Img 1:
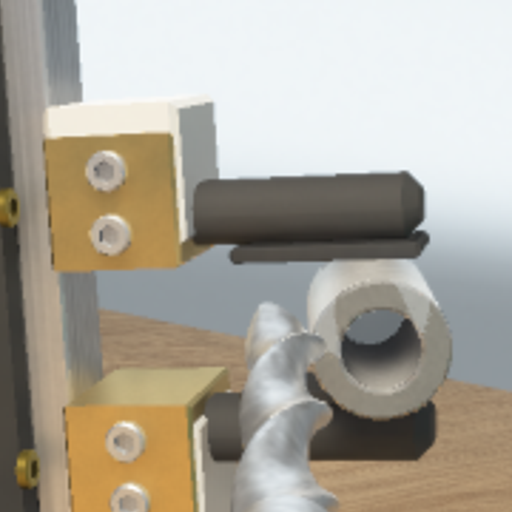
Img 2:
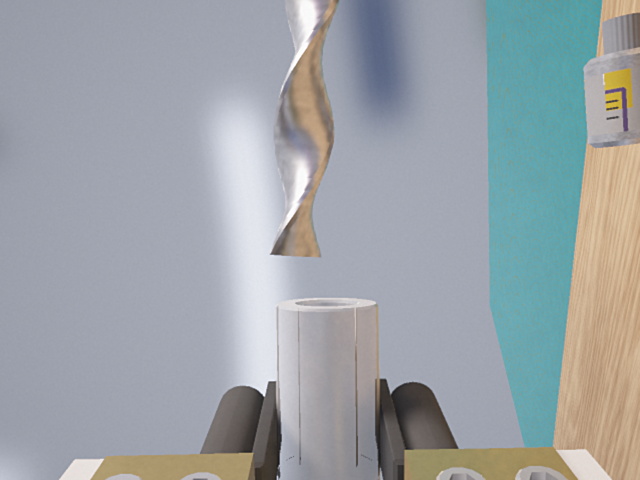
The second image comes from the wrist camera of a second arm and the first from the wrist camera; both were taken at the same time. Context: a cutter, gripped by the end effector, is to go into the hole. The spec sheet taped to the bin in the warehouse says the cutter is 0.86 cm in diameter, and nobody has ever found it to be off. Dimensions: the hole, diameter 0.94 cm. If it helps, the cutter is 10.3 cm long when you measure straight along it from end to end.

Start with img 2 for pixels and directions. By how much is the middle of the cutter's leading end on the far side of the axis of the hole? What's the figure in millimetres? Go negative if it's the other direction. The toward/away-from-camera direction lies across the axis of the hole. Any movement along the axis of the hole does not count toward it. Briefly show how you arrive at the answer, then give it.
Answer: Img 2: leading end at (296, 256), hole at (326, 302)
Img 1: leading end at (286, 333), hole at (381, 350)
Let g be the gap along the axis, d the offset away from img 2's camera, and s the offset to the right in img 2
s ≈ -4.5 mm
In img 2 it looks 6.6 mm out along the axis: 0.99 g + 0.11 d = 6.6
In img 1 it looks -9.5 mm across the axis (right is positive): 0.98 d - 0.2 s = -9.5
Solving: g = 7.8 mm, d = -10.6 mm
=> -10.6
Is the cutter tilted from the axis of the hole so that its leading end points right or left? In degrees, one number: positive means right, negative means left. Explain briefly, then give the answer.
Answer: Leading end at (296, 256)
30 mm back along its center line: (309, 41)
If it were straight, that would be at (293, 41)
The difference has a component of 16.2 px right
At about 7.17 px/mm, that's 16.2 / 7.17 = 2.3 mm
Its rear end leans asin(2.3 / 30) = 4° that way, so its leading end points left
=> -4
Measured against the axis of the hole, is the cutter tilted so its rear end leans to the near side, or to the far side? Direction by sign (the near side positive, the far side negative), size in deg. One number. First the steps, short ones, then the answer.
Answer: If it were straight, the cutter would be seen about 89° from end-on
It's seen about 88° from end-on
Its rear end leans 89 - 88 = 1° to the near side, so its leading end points to the far side
=> 1
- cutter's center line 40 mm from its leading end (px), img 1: (285, 464)
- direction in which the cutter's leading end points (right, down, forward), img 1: [0.01, -0.18, 0.98]
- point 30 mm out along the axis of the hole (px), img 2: (324, 115)
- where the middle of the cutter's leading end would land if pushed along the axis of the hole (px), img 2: (296, 311)
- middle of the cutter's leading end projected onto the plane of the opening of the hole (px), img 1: (286, 319)
